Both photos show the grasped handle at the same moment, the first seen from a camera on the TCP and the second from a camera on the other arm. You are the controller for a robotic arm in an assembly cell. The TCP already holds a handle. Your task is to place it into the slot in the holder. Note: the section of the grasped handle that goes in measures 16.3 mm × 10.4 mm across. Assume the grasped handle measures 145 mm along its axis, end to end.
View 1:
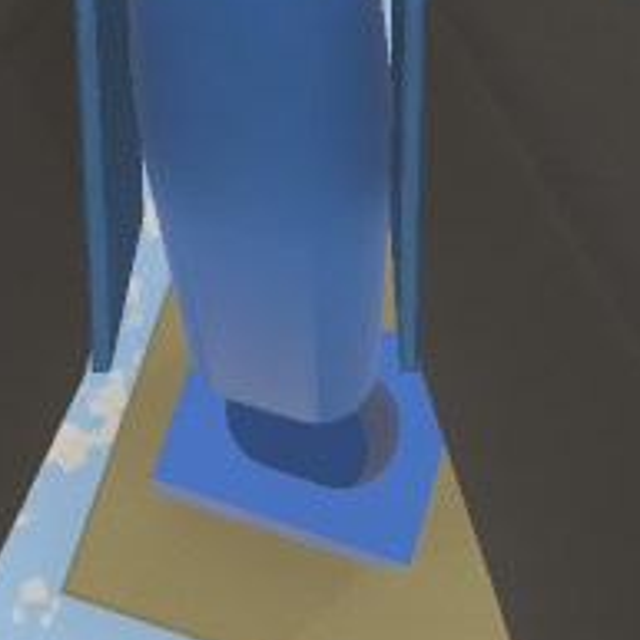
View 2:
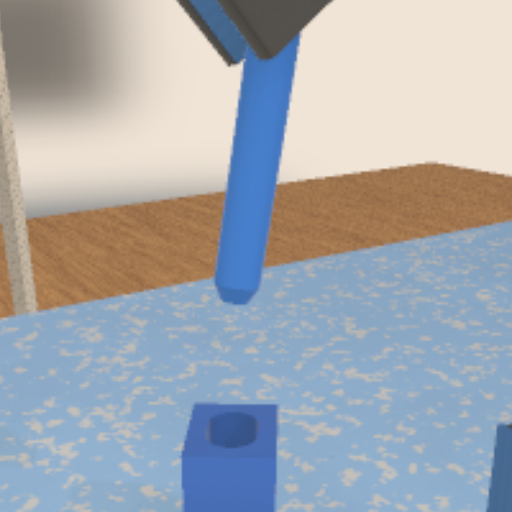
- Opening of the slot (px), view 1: [313, 416]
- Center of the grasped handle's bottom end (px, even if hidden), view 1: [284, 364]
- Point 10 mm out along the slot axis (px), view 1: [319, 408]
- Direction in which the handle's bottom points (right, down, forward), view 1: [0.00, 0.52, 0.85]
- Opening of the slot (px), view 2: [232, 429]
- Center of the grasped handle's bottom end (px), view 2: [234, 299]
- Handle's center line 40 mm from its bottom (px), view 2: [263, 109]
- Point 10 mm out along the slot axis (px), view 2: [232, 391]
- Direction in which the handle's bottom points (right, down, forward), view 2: [-0.13, 0.92, 0.37]
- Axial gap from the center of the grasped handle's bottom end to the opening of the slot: 30.6 mm
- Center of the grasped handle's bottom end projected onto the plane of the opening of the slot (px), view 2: [235, 419]
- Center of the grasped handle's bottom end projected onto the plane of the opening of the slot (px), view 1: [269, 397]

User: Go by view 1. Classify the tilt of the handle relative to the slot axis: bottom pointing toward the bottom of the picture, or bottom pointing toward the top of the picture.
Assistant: Down

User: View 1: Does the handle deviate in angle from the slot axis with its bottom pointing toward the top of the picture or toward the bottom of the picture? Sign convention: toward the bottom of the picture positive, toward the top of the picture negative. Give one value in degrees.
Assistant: 10.1

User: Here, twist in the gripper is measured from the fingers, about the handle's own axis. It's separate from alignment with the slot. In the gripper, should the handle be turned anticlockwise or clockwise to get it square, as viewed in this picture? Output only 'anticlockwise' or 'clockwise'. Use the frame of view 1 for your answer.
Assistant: anticlockwise

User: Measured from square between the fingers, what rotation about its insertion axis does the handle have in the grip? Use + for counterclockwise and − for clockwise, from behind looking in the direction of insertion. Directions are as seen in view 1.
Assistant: -17.2°

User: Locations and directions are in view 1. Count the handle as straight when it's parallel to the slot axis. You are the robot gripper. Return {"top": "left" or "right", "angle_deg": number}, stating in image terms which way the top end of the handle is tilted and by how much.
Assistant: {"top": "left", "angle_deg": 4.3}

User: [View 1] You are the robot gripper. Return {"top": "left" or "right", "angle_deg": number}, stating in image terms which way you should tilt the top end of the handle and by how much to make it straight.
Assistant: {"top": "right", "angle_deg": 4.3}

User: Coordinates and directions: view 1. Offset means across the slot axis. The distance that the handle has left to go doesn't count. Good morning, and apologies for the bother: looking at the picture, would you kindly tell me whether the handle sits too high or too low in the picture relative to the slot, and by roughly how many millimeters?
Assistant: Too high, by 1.9 mm

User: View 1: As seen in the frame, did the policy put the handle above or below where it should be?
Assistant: Above
